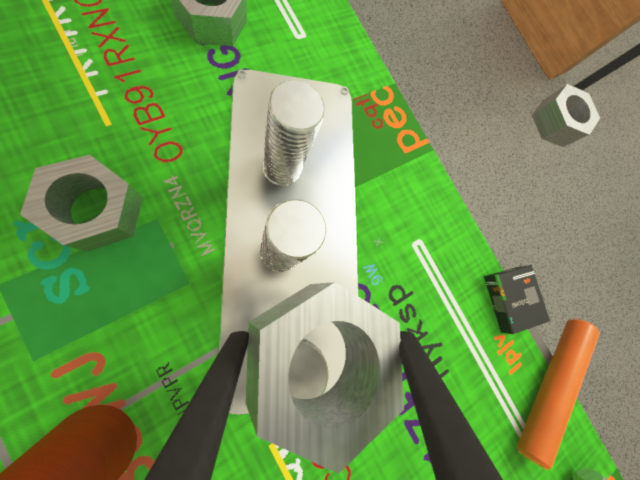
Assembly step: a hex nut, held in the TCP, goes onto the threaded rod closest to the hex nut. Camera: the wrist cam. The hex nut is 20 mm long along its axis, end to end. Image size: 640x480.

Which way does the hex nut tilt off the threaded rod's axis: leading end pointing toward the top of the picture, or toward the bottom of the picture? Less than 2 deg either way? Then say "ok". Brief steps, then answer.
Leading end at (309, 355)
20 mm back along its center line: (336, 372)
If it were straight, that would be at (326, 372)
The difference has a component of 1.1 px toward the bottom of the picture
At about 4.32 px/mm, that's 1.1 / 4.32 = 0.3 mm
Its rear end leans asin(0.3 / 20) = 1° that way, so its leading end points toward the top of the picture
Answer: ok
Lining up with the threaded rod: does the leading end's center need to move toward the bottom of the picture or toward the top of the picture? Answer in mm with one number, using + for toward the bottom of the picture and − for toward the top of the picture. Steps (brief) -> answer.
Leading end at (309, 355), threaded rod at (296, 376)
Gap along the axis ≈ 11.7 mm
Pushed straight on, it lands at (303, 349)
Its miss has a component of 26.8 px toward the top of the picture
Scale that way ≈ 3.06 px/mm
Offset = 26.8 / 3.06 = 8.8 mm
Answer: 8.8
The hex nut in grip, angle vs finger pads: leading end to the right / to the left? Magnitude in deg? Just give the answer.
Left, 21 deg
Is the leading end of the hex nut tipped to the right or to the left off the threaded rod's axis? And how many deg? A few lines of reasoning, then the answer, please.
Leading end at (309, 355)
20 mm back along its center line: (336, 372)
If it were straight, that would be at (326, 372)
The difference has a component of 10.3 px to the right
At about 3.9 px/mm, that's 10.3 / 3.9 = 2.6 mm
Its rear end leans asin(2.6 / 20) = 7° that way, so its leading end points to the left
Answer: Left, 7 deg
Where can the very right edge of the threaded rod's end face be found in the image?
(327, 374)
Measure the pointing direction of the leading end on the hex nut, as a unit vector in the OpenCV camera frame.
[-0.36, 0.17, 0.92]
